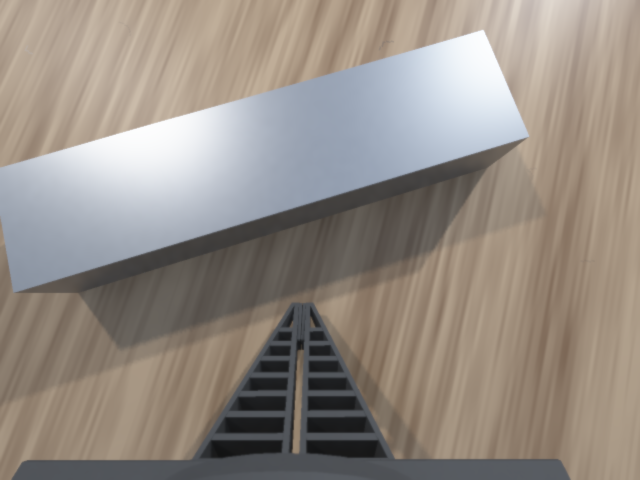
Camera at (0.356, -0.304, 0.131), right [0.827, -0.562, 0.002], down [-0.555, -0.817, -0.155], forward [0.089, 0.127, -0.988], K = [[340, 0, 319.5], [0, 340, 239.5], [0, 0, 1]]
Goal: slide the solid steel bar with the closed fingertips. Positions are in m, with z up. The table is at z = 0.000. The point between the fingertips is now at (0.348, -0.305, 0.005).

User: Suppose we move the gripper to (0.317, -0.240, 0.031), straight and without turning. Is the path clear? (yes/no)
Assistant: no
